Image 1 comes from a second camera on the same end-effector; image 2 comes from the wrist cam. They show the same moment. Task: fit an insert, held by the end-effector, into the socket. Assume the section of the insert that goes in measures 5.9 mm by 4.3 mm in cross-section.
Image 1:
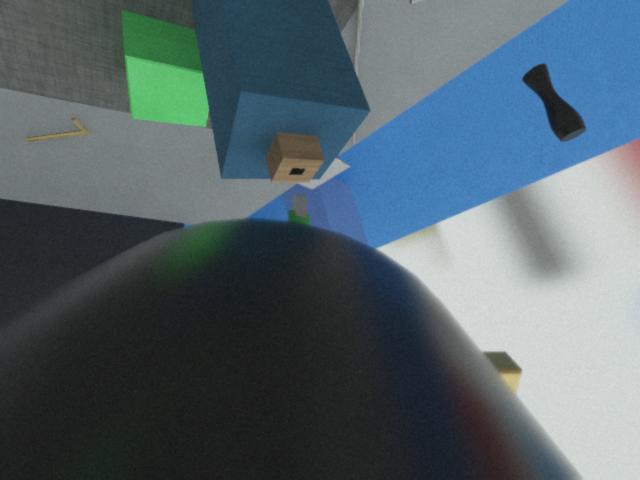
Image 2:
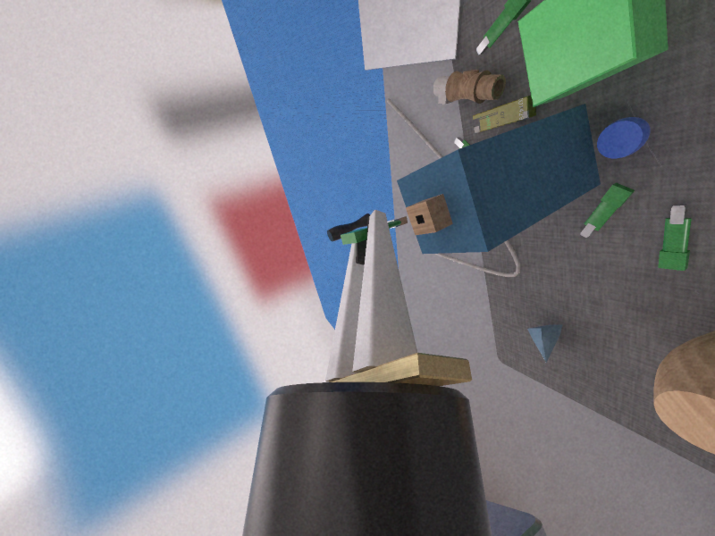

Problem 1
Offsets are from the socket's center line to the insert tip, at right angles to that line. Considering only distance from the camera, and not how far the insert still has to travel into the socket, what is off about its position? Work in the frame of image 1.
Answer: It is too far from the camera
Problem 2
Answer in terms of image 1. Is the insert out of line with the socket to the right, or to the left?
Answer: left
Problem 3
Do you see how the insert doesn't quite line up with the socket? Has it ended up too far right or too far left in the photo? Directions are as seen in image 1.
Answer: It's ended up too far left.
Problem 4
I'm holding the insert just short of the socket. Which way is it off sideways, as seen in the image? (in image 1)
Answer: Left.
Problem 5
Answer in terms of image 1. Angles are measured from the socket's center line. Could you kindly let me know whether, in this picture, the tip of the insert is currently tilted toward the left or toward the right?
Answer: The tip is tilted toward the right.
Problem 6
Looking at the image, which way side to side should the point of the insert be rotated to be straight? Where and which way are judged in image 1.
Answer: Left
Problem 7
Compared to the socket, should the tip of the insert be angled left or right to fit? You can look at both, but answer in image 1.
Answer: Left.
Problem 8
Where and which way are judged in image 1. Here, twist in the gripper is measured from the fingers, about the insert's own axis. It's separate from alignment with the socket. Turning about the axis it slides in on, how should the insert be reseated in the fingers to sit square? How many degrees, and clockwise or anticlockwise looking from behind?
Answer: 28 degrees anticlockwise
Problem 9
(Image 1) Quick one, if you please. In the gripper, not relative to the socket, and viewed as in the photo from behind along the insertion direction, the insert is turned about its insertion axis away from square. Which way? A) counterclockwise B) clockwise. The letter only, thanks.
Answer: B
